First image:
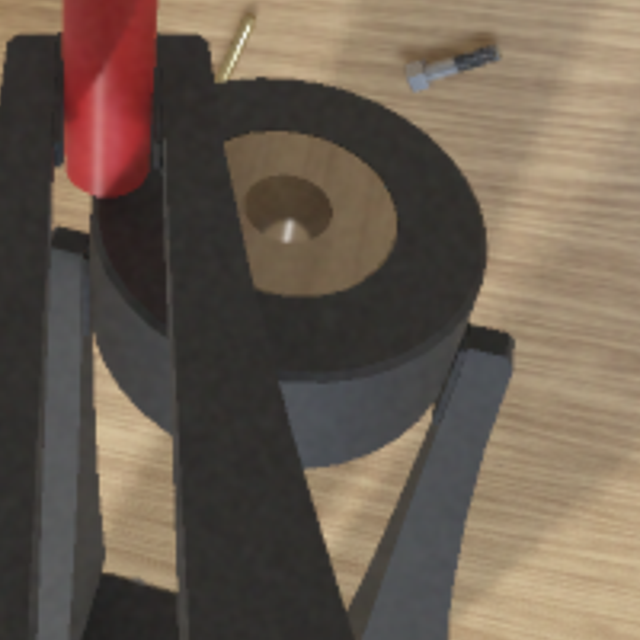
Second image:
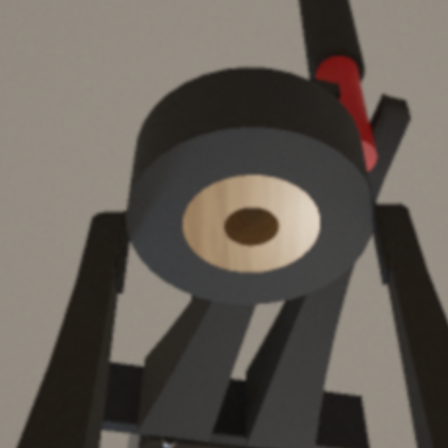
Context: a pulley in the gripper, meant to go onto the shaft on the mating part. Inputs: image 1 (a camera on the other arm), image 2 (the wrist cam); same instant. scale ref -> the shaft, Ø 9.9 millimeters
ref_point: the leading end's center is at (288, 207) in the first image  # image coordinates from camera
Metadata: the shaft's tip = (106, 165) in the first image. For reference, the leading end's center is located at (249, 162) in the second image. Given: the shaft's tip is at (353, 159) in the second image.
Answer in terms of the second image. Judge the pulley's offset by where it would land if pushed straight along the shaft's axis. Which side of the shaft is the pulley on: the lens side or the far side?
the lens side
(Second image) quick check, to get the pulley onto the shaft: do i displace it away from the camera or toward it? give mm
away from the camera, 4.0 mm
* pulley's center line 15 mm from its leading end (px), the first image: (273, 286)
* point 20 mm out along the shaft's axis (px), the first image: (104, 270)
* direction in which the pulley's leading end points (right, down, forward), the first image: [0.03, -0.72, -0.69]
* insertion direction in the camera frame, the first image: [0.03, -0.72, -0.69]
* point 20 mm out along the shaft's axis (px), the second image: (365, 227)
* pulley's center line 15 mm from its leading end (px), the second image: (251, 213)
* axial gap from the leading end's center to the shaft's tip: 2.0 mm
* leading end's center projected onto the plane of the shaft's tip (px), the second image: (249, 156)
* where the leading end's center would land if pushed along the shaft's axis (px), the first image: (290, 196)
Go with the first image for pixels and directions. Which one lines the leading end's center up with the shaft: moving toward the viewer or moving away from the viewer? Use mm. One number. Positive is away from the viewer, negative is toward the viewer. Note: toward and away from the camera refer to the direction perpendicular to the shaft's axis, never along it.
1.8
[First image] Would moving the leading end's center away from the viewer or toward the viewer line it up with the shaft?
away
